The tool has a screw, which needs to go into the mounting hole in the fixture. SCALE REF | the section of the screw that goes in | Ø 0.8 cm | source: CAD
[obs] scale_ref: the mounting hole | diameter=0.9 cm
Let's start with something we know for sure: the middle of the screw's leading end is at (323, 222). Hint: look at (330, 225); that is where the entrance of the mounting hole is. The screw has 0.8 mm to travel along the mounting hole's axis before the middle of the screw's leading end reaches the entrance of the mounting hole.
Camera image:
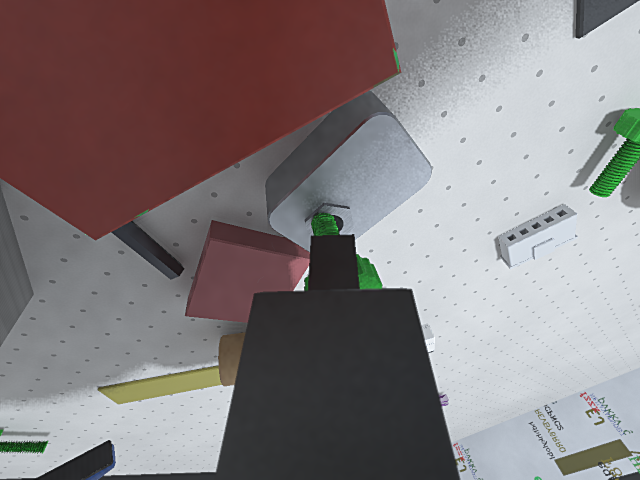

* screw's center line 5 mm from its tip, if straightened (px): (325, 232)
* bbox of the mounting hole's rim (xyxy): [317, 214, 343, 236]
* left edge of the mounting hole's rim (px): (317, 229)
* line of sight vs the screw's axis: 38°
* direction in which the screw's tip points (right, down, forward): [-0.19, -0.66, 0.73]
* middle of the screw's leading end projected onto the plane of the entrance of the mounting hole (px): (322, 220)
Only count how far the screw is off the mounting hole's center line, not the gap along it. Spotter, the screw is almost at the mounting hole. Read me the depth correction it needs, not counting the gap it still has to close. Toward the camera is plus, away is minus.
-3 mm
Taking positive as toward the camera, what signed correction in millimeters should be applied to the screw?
-3 mm
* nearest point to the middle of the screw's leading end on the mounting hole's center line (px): (330, 227)
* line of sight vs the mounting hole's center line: 41°
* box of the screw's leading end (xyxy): [311, 212, 334, 231]
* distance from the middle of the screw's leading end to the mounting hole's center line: 4 mm
